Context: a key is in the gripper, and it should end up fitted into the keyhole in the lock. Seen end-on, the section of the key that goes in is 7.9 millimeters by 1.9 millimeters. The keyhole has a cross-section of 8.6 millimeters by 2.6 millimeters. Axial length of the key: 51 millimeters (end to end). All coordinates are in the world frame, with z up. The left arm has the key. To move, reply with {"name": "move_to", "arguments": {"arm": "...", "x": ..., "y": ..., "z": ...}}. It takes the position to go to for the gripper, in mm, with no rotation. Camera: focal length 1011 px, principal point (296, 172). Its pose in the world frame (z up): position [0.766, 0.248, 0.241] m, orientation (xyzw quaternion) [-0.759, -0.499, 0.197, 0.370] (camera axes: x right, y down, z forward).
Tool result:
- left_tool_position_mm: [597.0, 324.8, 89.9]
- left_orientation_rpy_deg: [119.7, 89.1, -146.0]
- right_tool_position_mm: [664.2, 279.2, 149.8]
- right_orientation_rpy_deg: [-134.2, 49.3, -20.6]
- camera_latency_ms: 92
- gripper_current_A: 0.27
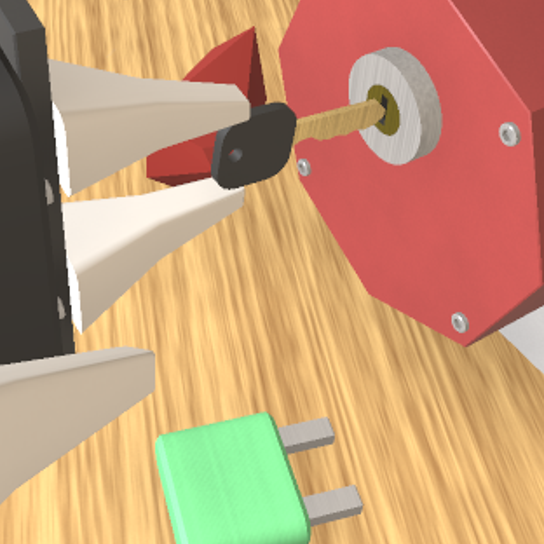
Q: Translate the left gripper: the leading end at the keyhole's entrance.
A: {"name": "move_to", "arguments": {"arm": "left", "x": 597.0, "y": 325.1, "z": 90.0}}

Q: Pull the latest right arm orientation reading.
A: [-134.2, 49.3, -20.6]
